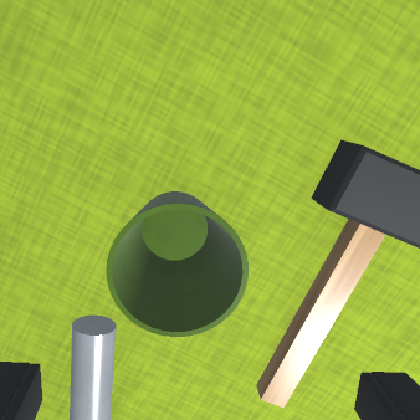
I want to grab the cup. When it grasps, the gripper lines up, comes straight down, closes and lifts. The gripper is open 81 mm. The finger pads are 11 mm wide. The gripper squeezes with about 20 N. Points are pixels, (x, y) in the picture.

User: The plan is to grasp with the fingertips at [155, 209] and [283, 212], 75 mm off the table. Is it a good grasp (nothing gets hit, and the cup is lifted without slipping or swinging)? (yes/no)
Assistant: no
